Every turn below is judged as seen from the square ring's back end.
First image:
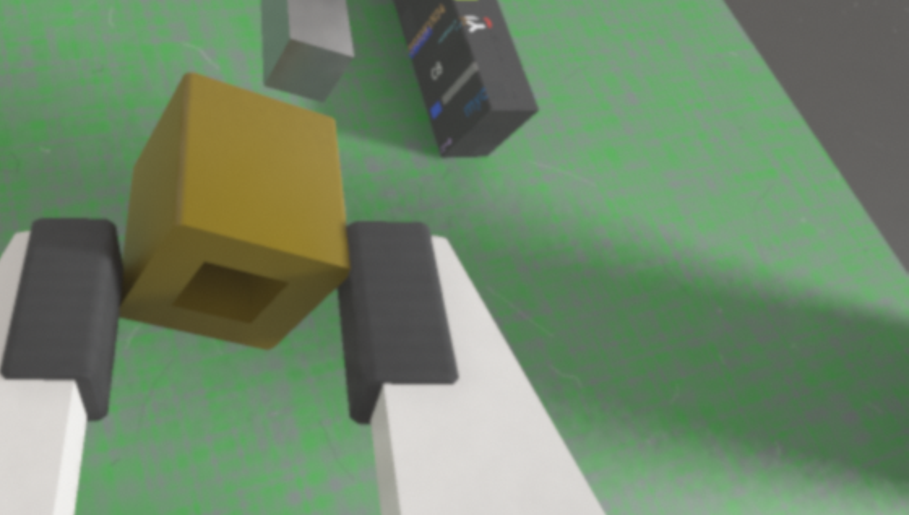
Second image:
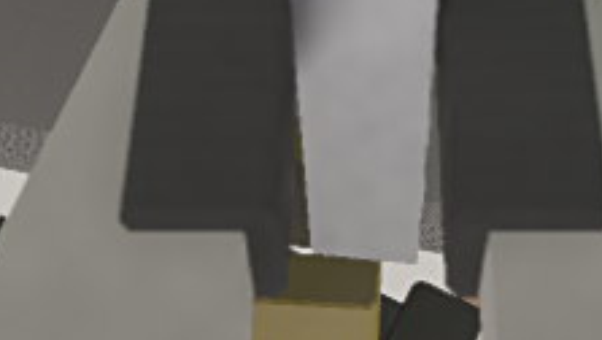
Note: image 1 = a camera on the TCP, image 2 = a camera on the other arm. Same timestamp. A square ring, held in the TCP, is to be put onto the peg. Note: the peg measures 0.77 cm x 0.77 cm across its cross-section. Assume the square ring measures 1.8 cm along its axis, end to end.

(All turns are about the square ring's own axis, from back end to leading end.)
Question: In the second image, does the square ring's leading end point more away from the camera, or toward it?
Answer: Toward
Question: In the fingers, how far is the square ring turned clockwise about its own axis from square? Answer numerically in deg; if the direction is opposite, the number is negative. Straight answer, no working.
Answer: 24
